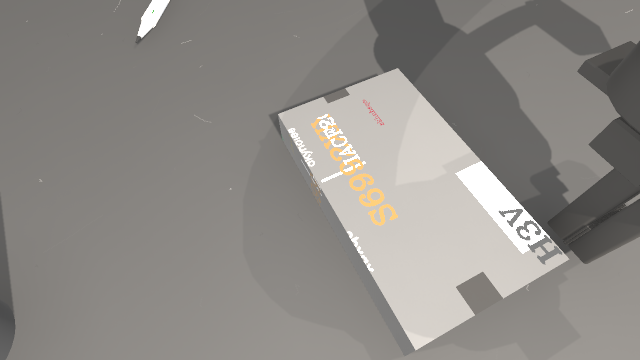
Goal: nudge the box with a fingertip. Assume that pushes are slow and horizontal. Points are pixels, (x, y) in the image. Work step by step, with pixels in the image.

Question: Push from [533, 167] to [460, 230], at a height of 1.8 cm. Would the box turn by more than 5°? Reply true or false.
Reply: Center of mass: [400, 188]
Looking along the push, its line passes 3.6 cm left of the center of mass.
Pushing on the left turns it clockwise.
Answer: true
